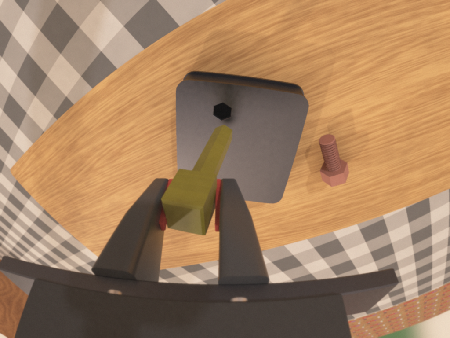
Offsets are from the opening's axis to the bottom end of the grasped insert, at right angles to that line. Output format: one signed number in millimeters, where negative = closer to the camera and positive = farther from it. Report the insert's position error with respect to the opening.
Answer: 8
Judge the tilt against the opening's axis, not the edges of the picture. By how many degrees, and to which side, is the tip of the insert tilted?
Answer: 7° to the right
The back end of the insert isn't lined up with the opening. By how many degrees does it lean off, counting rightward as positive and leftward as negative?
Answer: -7°
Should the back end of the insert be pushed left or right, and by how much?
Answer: Right, 7°
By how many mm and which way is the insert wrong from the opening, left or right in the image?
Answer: 4 mm right
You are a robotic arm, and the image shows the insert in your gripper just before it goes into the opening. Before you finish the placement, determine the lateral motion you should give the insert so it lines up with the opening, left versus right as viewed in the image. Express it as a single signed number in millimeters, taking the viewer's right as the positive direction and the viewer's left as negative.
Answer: -4 mm
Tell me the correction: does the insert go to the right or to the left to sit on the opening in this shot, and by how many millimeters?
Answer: To the left, 4 millimeters
